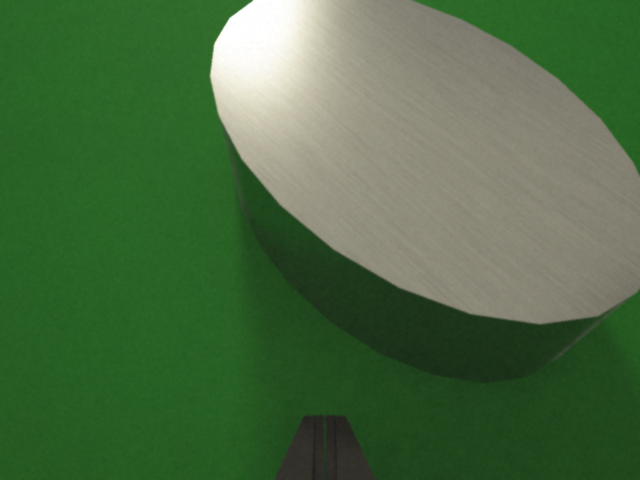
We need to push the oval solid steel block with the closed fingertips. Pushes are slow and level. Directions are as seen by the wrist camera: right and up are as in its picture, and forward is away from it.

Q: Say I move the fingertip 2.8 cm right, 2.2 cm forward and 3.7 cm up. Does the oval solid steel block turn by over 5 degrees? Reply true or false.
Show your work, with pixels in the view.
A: The push goes from (324, 421) to (424, 258).
In the view, it goes mostly up.
The center of mass is at (398, 169). Projected to the push's height, it's at (394, 186).
The push's line passes right of the center of mass.
Pushing up, right of the center of mass, turns it counterclockwise.
Answer: true
